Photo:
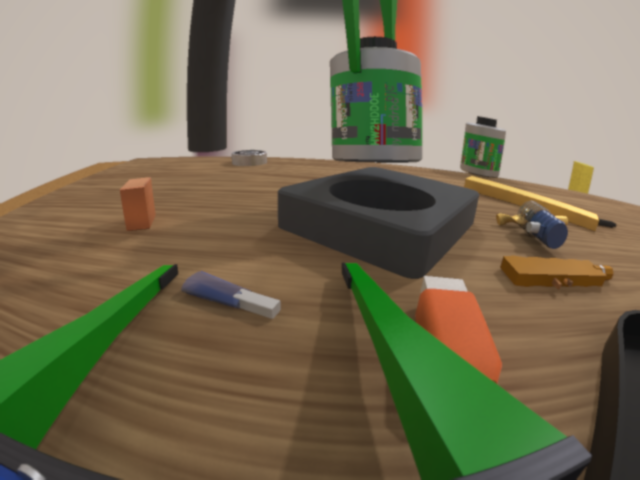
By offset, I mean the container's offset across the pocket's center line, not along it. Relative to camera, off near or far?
Far
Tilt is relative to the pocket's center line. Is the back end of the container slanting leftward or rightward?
It slants leftward.
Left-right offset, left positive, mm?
5.6 mm
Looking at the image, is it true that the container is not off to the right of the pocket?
Yes
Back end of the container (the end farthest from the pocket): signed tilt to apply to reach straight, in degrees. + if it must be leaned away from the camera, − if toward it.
-6°
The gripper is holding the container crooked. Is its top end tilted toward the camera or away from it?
away
